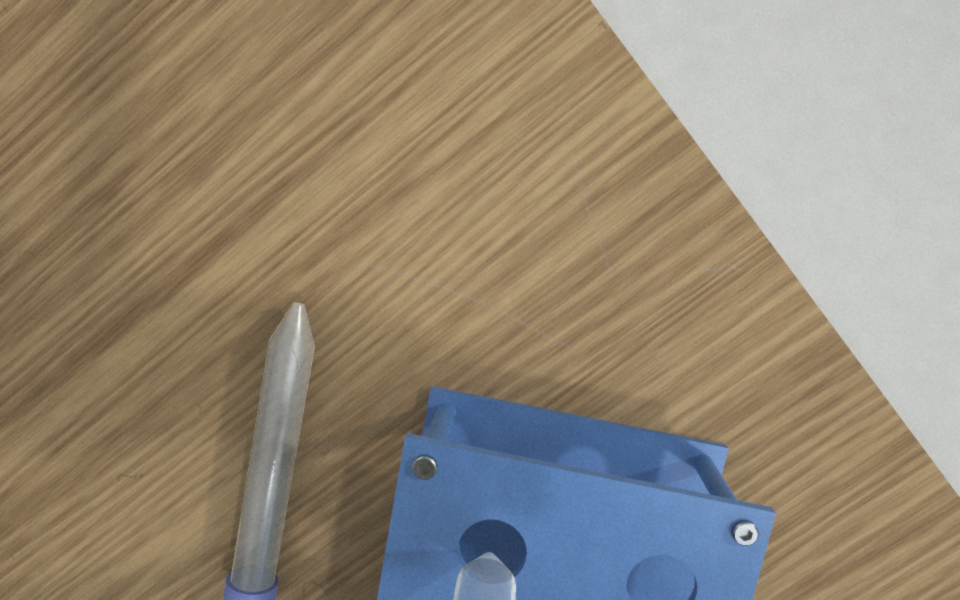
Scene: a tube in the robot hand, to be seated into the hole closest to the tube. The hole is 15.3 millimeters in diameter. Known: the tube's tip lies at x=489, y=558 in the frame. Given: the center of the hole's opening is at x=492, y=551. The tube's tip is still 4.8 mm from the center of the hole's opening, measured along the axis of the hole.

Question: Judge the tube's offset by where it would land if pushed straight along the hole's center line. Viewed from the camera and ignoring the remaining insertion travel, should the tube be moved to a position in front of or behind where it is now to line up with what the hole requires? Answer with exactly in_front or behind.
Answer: behind
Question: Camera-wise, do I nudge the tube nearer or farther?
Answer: farther
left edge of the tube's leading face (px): x=482, y=557
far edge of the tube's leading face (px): x=488, y=565
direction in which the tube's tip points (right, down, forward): [0.07, -0.16, 0.98]
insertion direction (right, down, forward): [0.08, -0.16, 0.98]
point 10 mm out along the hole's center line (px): x=489, y=576
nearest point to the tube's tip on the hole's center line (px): x=490, y=563
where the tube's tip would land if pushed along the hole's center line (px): x=490, y=547
